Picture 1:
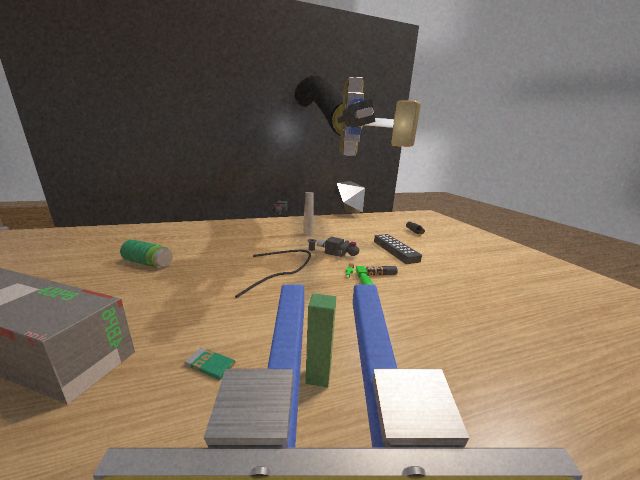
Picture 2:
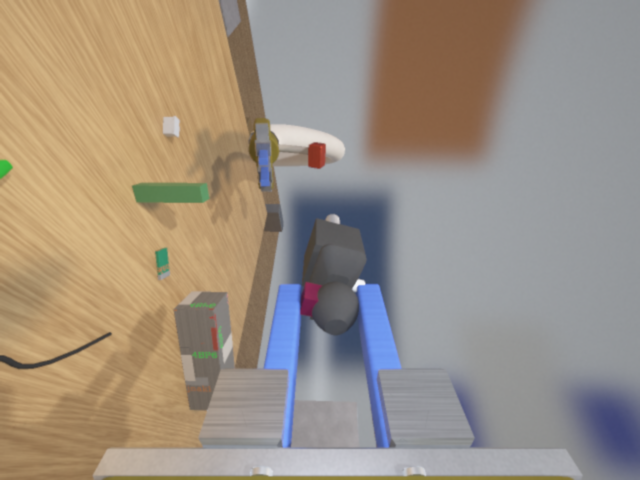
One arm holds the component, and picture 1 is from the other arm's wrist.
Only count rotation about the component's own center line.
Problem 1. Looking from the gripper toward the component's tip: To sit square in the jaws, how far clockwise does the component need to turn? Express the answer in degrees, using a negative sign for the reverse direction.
-16
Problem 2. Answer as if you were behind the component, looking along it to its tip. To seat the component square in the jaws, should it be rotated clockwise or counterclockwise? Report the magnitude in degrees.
16° counterclockwise
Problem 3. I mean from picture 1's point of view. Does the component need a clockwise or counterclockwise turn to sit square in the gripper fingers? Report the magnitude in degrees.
16° clockwise
